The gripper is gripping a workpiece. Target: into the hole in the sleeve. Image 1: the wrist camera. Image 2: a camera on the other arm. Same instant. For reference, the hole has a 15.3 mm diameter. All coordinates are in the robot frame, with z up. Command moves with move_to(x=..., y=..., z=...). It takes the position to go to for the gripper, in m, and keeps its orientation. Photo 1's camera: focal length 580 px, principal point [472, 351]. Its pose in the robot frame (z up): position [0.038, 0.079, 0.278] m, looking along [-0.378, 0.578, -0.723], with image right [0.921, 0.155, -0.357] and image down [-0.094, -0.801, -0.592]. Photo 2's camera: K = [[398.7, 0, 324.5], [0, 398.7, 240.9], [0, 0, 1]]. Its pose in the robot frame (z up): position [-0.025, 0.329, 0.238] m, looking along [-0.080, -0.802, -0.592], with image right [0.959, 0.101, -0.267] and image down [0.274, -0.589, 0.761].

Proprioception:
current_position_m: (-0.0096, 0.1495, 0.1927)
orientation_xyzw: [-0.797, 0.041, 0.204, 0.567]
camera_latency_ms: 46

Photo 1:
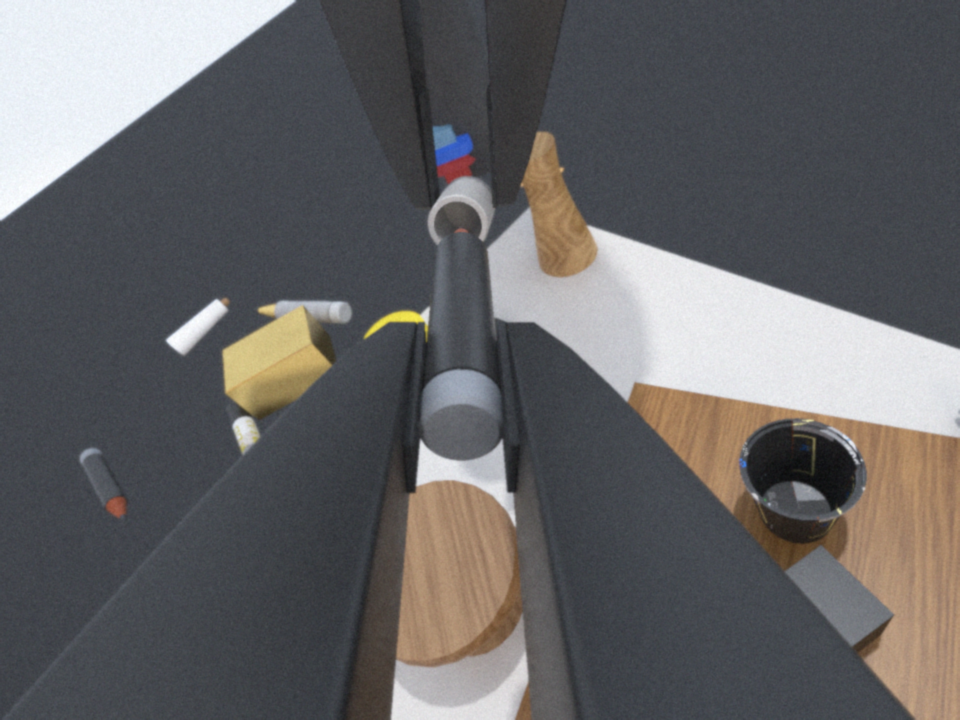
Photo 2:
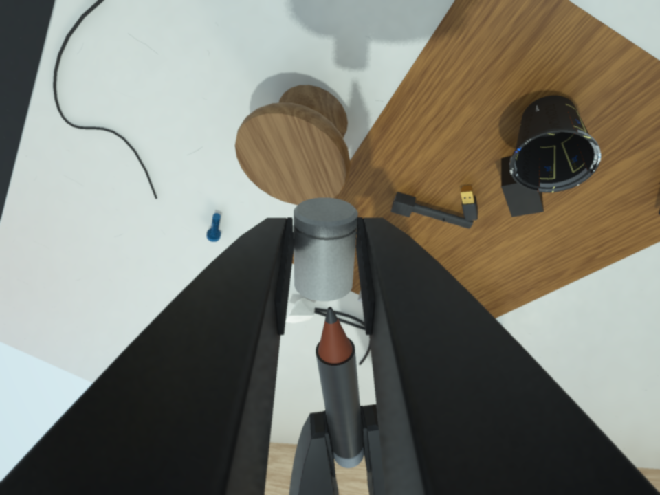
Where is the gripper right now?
(-0.0096, 0.1495, 0.1927)

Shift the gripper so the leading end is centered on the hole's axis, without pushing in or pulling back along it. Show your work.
Now at (-0.0096, 0.1495, 0.1927)
Move by (-0.0027, -0.0008, -0.0007)
x: -0.0096 - 0.0027 = -0.0123
y: 0.1495 - 0.0008 = 0.1487
z: 0.1927 - 0.0007 = 0.1920
So: move_to(x=-0.0123, y=0.1487, z=0.1920)
